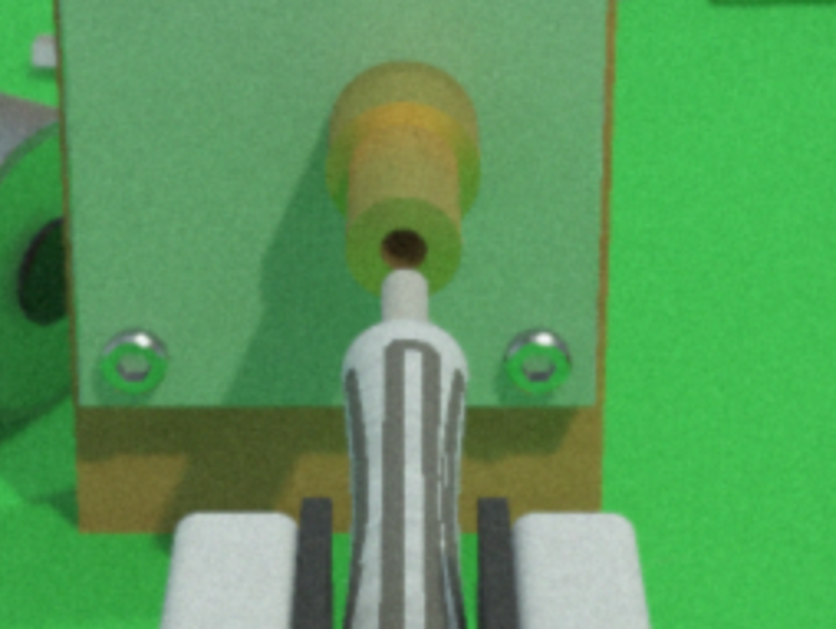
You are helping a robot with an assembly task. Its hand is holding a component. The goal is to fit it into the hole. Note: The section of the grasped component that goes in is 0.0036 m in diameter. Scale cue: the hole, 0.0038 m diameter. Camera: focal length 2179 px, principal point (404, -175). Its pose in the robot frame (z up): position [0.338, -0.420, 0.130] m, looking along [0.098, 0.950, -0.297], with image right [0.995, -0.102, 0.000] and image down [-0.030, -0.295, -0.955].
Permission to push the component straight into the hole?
Yes. It's lined up and straight, so guide it straight in.

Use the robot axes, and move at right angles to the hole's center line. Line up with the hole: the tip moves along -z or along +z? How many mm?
0.0 mm

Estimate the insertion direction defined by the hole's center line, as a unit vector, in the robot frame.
[0.10, 0.99, 0.00]

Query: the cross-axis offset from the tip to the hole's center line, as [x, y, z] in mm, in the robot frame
[-0.1, 0.0, 0.0]

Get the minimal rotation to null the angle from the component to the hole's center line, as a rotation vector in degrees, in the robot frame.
[0, 0, 0]

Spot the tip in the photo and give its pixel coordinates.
(404, 289)

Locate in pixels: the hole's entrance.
(403, 249)

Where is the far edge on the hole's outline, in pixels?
(403, 271)

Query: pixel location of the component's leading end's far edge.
(404, 309)

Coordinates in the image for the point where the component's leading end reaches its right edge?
(428, 289)

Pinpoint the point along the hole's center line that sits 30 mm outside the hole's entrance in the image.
(403, 467)

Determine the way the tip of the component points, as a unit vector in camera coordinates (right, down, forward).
[0.00, -0.29, 0.96]

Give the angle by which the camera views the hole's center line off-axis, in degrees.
28°

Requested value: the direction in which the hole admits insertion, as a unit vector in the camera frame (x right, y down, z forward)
[0.00, -0.30, 0.96]

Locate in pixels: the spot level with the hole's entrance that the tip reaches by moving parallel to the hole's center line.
(404, 250)

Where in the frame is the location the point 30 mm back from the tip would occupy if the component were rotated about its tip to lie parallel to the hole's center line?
(405, 523)
